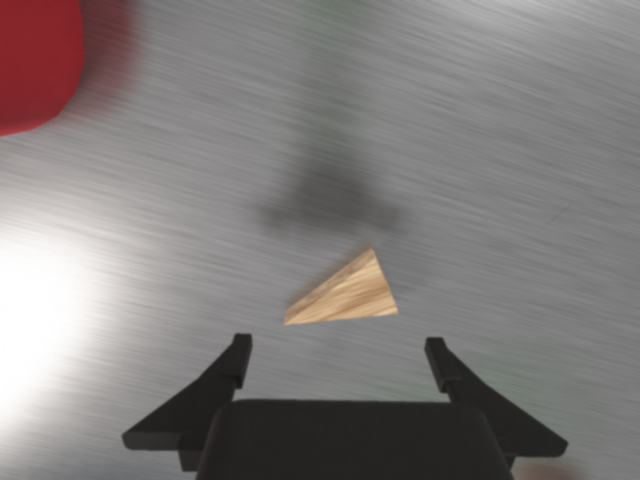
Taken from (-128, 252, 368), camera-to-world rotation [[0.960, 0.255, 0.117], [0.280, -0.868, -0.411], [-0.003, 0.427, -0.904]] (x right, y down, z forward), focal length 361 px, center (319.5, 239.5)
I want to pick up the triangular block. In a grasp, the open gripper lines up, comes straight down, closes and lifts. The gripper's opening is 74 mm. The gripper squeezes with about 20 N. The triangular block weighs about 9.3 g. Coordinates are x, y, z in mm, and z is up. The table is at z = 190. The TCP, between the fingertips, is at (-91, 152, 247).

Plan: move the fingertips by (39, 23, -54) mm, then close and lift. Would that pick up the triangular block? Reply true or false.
false

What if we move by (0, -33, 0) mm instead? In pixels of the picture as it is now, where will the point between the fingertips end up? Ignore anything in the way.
(317, 394)

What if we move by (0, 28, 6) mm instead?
(361, 297)
